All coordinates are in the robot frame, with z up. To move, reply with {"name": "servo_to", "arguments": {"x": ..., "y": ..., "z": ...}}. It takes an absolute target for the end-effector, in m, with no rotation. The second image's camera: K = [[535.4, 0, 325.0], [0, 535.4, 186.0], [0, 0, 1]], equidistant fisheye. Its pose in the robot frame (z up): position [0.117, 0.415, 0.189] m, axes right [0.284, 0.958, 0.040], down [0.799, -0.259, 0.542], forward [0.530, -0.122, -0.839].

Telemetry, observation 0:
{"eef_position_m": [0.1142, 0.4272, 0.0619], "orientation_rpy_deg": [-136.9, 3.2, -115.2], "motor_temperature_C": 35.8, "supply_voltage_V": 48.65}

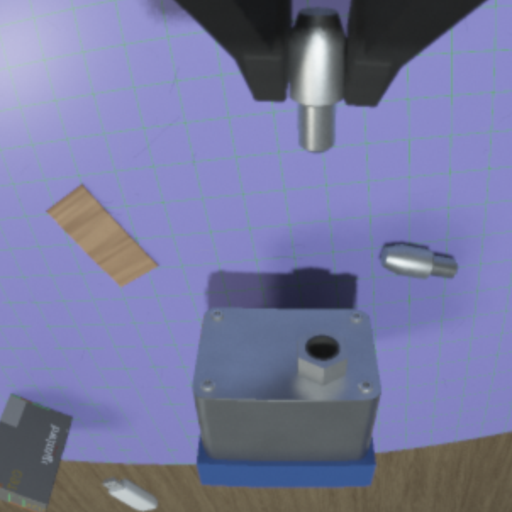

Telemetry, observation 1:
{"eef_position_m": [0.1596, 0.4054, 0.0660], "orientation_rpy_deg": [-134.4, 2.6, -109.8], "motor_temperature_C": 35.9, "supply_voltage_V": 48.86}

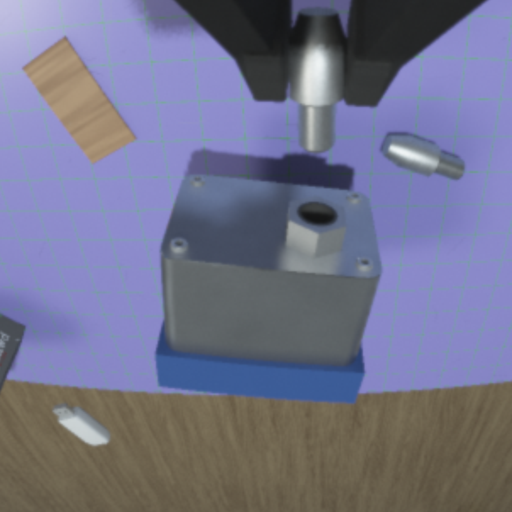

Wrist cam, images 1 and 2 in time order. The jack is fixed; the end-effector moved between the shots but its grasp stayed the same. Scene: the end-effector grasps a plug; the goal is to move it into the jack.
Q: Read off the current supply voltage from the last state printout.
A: 48.86 V

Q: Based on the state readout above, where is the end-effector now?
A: [0.1596, 0.4054, 0.0660]
